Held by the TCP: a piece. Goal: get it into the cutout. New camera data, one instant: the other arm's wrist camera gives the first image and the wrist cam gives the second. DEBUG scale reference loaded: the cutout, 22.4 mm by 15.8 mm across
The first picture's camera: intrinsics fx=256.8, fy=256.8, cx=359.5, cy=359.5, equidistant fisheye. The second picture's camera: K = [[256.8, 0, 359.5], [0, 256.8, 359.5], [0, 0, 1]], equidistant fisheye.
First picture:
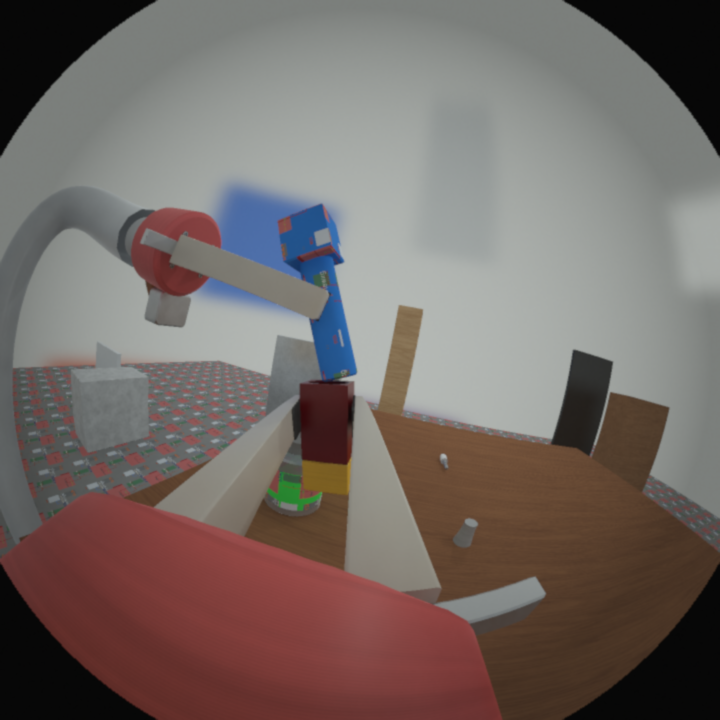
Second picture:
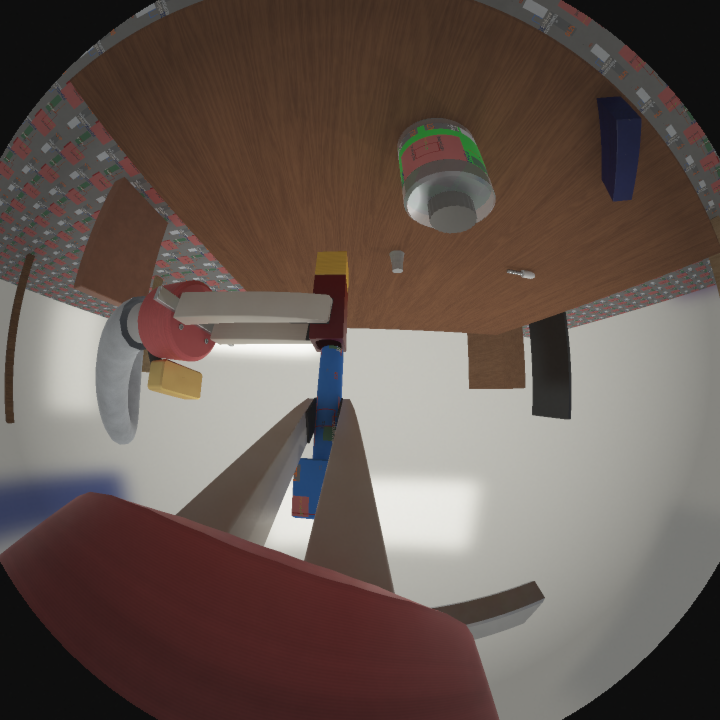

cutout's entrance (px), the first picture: x=328, y=382
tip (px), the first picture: x=340, y=378
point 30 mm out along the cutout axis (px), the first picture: x=328, y=329
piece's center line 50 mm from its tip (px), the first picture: x=322, y=294
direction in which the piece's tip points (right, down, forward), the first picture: [0.22, 0.98, 0.00]
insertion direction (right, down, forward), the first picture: [-0.02, 1.00, 0.04]
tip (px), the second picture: x=332, y=352
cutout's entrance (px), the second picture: x=328, y=345
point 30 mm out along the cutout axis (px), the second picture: x=326, y=392
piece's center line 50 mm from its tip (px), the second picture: x=327, y=426
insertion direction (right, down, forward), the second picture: [0.01, -0.96, 0.27]
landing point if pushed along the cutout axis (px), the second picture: x=332, y=349
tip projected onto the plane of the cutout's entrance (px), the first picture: x=340, y=382
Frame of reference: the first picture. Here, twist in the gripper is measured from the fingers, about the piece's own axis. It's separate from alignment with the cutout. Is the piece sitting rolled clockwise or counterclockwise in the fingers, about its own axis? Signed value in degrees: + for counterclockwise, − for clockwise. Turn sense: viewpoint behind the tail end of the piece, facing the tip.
-2
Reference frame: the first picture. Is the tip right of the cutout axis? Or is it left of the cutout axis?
right
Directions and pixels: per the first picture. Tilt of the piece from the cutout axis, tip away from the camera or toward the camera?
toward
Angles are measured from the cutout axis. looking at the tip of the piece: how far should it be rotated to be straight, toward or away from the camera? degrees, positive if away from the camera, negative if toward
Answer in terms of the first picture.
+4°
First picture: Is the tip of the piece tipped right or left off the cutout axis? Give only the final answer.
right
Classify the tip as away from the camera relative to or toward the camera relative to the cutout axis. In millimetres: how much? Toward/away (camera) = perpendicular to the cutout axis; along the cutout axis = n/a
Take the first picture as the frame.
away, 0.1 mm
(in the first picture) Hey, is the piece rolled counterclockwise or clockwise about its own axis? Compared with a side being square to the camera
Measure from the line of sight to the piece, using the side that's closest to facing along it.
clockwise
